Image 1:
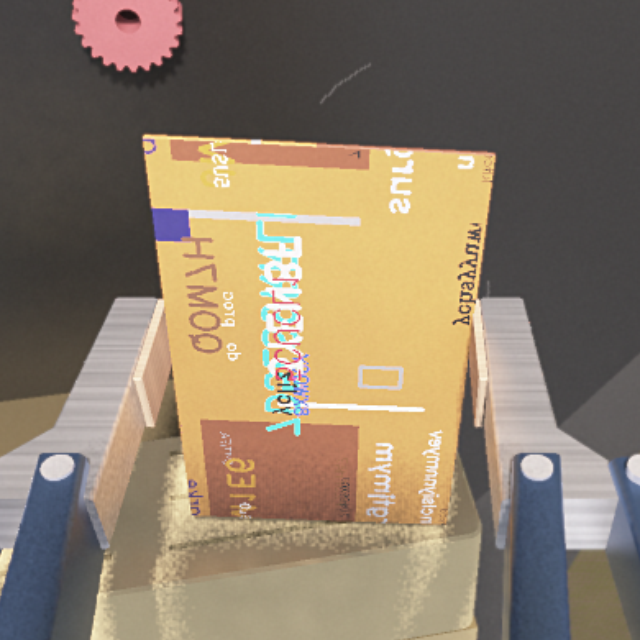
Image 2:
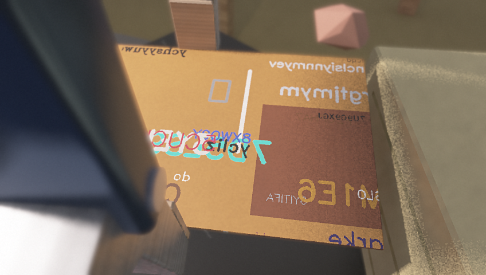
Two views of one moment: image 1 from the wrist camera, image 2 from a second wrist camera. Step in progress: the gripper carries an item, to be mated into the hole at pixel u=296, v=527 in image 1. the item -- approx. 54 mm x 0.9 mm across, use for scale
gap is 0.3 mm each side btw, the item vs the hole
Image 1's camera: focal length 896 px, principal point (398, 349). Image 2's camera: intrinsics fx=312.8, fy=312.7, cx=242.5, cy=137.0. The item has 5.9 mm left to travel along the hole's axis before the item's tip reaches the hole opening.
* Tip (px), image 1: (319, 519)
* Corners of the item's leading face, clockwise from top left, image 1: (198, 513), (439, 521), (439, 525), (198, 516)
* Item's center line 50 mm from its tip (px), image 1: (320, 331)
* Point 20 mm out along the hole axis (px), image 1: (289, 467)
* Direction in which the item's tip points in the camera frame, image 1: [-0.06, 0.79, 0.62]
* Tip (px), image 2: (372, 137)
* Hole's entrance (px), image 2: (396, 163)
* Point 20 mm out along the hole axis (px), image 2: (314, 157)
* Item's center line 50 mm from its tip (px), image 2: (176, 121)
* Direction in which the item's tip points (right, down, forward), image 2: [0.99, 0.08, -0.10]
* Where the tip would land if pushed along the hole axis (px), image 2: (396, 139)
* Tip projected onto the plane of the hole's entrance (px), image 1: (321, 536)

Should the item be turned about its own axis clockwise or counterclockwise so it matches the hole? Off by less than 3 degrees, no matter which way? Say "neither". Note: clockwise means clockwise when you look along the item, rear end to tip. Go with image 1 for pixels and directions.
Counterclockwise

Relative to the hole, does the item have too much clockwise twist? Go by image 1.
Yes.

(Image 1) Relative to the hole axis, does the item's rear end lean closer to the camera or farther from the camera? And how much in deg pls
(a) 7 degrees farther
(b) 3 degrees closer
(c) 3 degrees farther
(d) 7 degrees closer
c

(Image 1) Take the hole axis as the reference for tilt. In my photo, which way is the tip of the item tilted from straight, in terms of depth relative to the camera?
Toward the camera

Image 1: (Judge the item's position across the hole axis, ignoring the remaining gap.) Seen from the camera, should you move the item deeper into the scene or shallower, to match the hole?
Deeper

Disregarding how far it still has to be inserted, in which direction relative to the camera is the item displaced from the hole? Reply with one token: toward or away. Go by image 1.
toward

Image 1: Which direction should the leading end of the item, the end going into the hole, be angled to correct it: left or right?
right

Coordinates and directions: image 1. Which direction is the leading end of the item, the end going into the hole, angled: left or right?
left

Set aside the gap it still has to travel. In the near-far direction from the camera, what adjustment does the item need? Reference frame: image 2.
Move it nearer the camera.

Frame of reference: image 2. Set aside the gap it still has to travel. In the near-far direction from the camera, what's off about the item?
It's too far from the camera.

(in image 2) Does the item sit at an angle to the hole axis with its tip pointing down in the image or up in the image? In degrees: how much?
Down, 1 degree

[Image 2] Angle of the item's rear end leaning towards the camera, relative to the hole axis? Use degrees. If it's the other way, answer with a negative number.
-5
